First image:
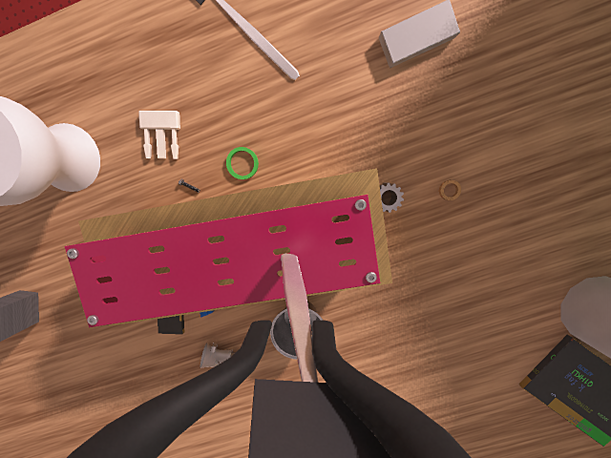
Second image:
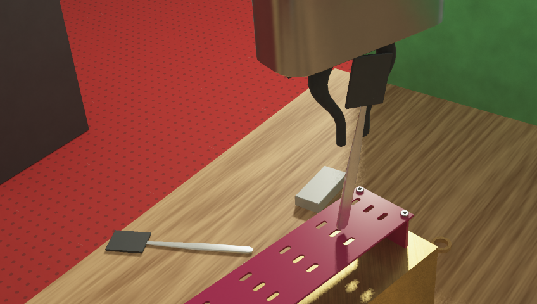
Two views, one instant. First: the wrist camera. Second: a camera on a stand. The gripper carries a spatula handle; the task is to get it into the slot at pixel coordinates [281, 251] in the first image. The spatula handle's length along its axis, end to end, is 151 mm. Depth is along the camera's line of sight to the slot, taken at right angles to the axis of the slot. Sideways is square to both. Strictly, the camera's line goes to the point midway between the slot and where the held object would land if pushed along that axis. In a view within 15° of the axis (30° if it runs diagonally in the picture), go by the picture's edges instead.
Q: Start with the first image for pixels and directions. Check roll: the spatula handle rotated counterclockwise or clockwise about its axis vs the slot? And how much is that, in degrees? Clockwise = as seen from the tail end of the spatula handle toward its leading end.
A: 18.3° clockwise
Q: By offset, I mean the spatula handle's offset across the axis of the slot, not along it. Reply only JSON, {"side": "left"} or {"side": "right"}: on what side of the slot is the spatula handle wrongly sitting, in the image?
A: {"side": "right"}
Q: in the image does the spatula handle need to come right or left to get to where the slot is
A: left
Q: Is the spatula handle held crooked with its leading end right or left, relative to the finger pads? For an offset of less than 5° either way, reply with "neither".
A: left
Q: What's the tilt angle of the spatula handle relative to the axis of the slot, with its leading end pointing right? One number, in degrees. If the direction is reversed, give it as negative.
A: -8.9
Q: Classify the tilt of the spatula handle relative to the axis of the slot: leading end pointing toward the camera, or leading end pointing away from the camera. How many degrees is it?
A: 0.7° toward
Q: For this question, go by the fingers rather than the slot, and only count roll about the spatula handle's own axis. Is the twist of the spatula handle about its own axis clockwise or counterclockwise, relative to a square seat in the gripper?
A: clockwise
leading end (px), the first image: (288, 255)
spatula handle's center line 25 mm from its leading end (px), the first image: (291, 269)
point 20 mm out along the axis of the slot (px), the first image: (277, 259)
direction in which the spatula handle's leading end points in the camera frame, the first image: [-0.10, -0.23, 0.97]
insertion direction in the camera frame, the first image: [0.04, -0.16, 0.99]
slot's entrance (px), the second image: (334, 232)
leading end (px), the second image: (341, 228)
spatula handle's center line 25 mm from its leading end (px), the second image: (345, 203)
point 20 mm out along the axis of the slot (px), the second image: (334, 212)
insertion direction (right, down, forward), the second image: [0.06, 0.83, 0.56]
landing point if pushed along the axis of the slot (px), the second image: (341, 231)
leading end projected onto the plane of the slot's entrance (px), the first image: (289, 254)
